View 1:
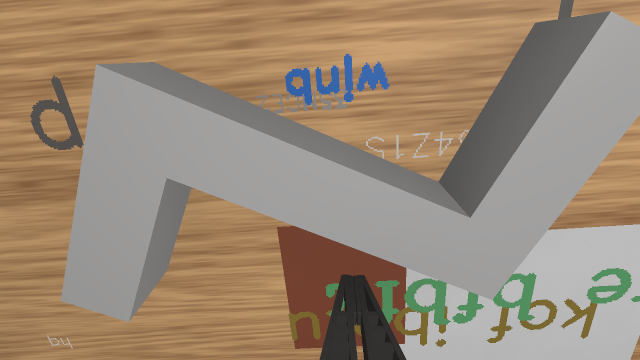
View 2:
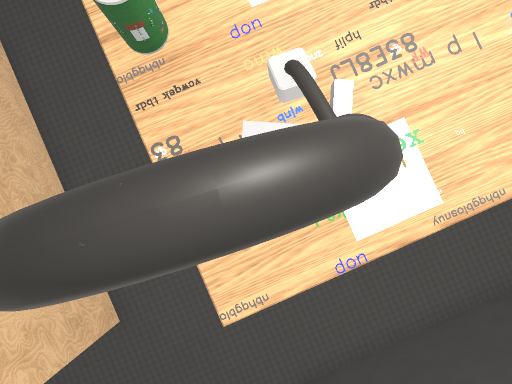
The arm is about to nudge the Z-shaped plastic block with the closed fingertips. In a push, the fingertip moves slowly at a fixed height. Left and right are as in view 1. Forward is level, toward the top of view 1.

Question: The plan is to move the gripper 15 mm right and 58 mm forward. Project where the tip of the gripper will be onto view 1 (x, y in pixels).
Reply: [413, 119]

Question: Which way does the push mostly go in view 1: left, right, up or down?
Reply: up

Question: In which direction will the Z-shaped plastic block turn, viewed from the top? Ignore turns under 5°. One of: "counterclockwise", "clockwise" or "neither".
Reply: counterclockwise

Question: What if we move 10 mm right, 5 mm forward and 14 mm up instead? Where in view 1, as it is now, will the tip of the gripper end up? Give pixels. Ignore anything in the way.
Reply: [387, 297]

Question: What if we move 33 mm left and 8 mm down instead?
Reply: [265, 265]
